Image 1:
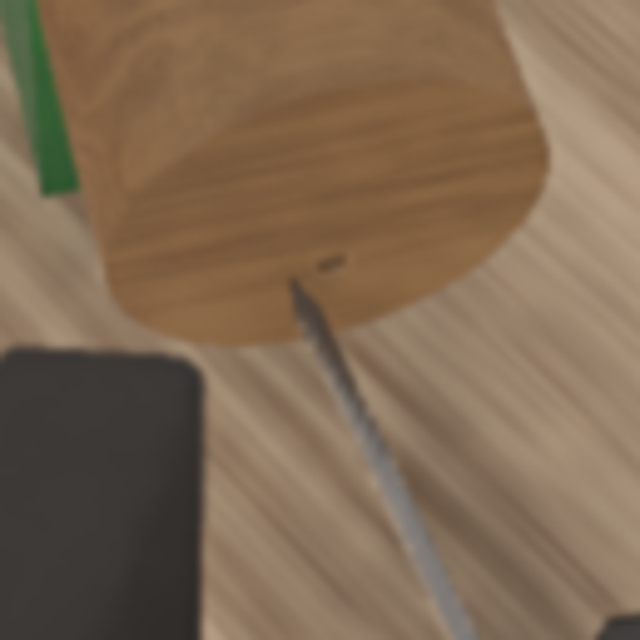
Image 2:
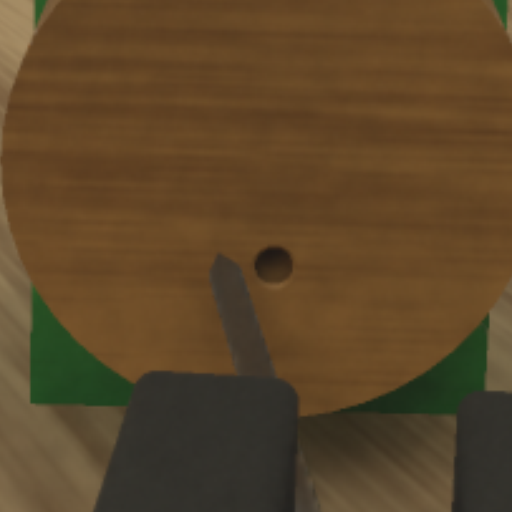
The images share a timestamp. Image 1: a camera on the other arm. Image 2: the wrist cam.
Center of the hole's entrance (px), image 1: (332, 265)
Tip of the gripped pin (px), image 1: (291, 279)
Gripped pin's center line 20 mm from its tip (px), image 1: (373, 451)
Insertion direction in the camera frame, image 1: [-0.29, -0.72, 0.62]
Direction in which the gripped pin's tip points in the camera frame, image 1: [-0.42, -0.70, 0.57]
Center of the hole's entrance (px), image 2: (274, 267)
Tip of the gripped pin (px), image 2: (219, 255)
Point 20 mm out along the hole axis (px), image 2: (275, 370)
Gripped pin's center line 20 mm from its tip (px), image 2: (252, 362)
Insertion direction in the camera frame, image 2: [-0.02, -0.21, 0.98]
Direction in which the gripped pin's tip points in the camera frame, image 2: [-0.16, -0.23, 0.96]
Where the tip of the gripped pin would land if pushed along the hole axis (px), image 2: (219, 249)
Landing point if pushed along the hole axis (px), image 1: (288, 268)
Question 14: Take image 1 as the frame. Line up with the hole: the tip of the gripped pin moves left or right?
Right
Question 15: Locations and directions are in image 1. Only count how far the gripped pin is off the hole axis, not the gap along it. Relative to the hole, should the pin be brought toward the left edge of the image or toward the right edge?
It should be brought toward the right edge.
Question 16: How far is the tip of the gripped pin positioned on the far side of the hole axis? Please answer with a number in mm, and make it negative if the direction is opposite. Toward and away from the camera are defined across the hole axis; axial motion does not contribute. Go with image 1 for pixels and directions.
-2.3
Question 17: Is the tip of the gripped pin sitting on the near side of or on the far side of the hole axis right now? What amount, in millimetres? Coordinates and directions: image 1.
2.3 mm to the near side
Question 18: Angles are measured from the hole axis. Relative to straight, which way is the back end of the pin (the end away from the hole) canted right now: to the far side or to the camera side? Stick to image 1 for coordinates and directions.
Far side
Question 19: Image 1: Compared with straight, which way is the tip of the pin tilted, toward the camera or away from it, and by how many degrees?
Toward the camera, 3°
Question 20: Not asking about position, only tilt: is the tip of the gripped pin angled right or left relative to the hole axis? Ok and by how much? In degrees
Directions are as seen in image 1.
8 degrees left
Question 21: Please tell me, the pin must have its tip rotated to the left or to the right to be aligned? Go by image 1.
To the right.
